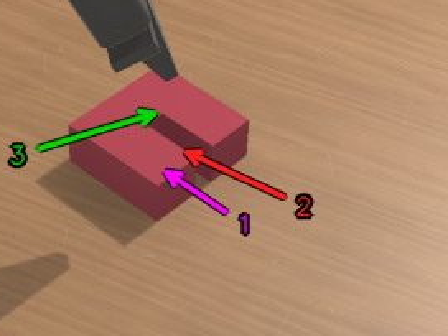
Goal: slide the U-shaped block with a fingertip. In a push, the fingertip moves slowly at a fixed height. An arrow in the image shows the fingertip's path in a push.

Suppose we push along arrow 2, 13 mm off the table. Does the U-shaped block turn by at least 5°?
No.

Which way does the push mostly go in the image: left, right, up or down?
left
